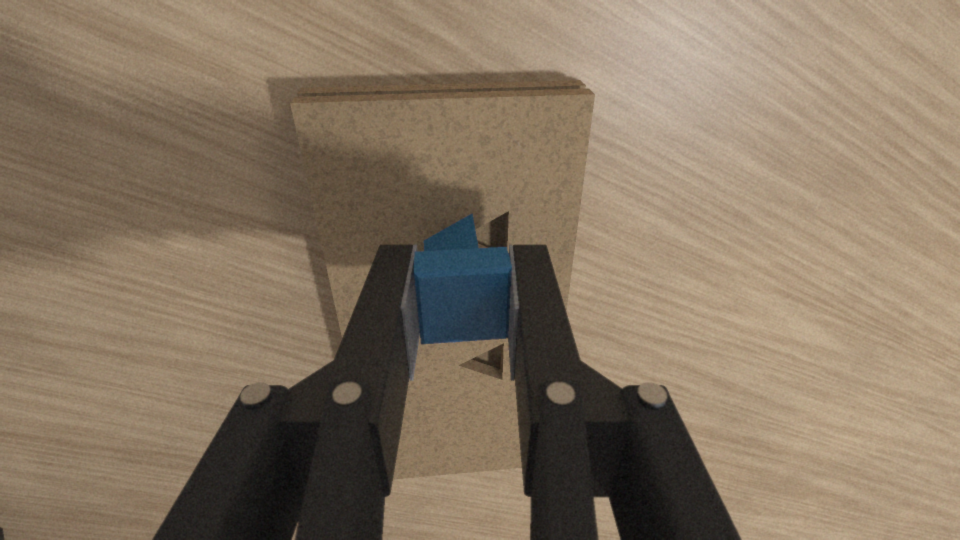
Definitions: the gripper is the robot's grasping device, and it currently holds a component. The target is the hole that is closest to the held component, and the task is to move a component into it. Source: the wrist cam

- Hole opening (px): x=489, y=239
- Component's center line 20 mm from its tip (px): x=460, y=278
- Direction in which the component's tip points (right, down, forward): [-0.10, -0.57, 0.81]
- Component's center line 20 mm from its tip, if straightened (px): x=461, y=278
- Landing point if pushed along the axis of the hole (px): x=455, y=233
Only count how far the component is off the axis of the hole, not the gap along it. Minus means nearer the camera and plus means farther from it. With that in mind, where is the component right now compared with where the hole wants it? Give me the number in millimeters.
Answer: -4.2 mm
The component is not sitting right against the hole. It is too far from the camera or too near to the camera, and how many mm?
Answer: Too near to the camera, by 4.2 mm.
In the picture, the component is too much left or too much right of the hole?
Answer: Too much left
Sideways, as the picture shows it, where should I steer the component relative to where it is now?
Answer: Further right
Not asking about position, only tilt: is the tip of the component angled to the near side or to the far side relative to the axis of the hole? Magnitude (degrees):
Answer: 0 deg
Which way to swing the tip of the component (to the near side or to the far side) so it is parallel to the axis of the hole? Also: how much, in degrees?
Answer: 0 deg
